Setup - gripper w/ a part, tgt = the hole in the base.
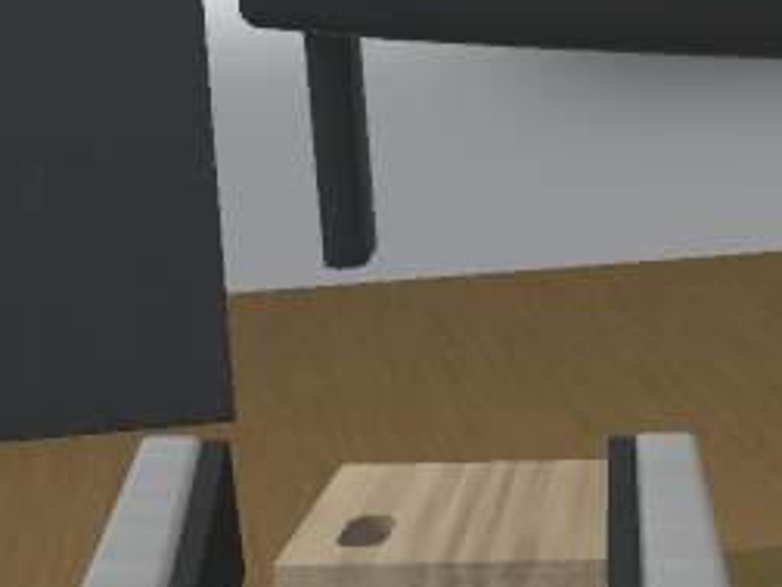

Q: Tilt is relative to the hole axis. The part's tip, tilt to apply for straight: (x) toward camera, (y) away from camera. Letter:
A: x
